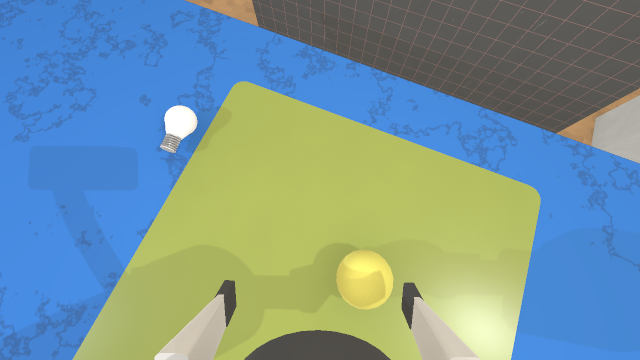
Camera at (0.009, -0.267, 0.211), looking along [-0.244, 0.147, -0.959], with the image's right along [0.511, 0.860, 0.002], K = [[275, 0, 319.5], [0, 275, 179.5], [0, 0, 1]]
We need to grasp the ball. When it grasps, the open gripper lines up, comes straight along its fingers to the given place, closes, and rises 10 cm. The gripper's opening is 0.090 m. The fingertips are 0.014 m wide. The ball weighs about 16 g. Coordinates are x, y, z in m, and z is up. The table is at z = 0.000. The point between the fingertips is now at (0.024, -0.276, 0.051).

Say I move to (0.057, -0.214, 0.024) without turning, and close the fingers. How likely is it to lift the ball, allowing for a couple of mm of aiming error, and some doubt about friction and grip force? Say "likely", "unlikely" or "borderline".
unlikely

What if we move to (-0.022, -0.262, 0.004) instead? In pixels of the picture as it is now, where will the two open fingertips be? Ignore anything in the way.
(244, 219) and (363, 221)

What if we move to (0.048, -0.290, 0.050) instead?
(231, 353) and (406, 356)
